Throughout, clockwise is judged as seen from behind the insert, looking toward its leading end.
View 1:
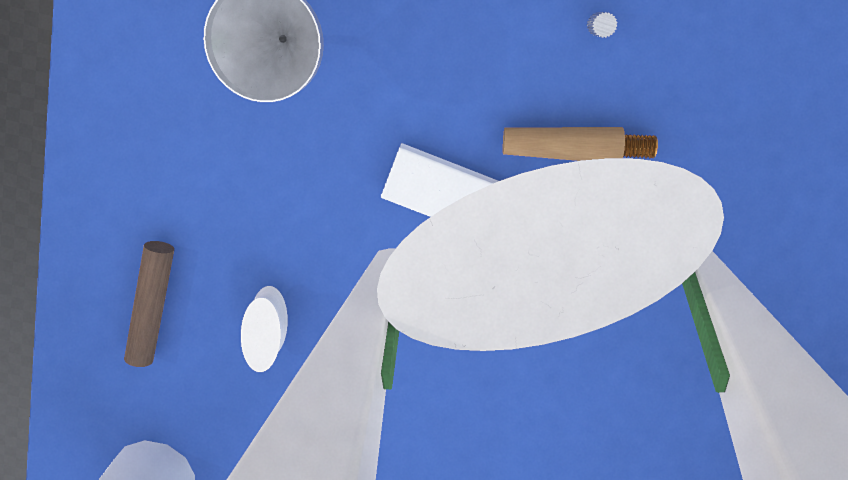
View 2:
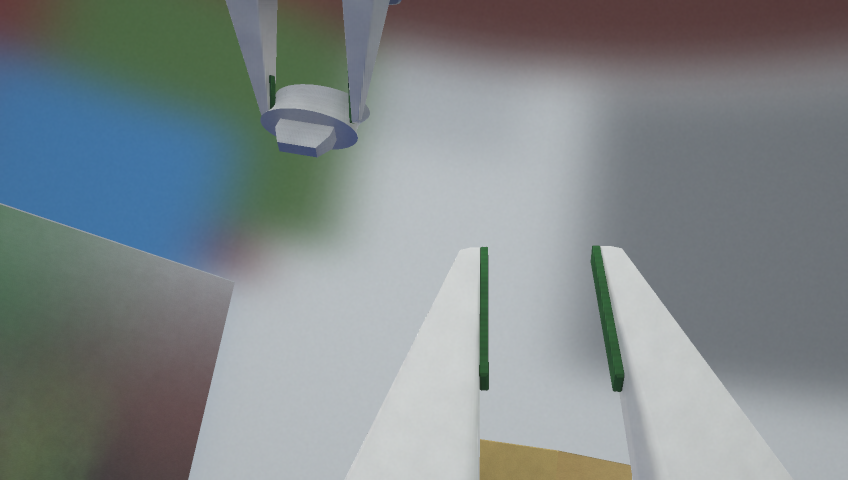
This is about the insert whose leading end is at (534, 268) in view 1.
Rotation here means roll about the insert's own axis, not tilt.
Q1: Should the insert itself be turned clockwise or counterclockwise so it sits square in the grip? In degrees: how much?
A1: 16° clockwise
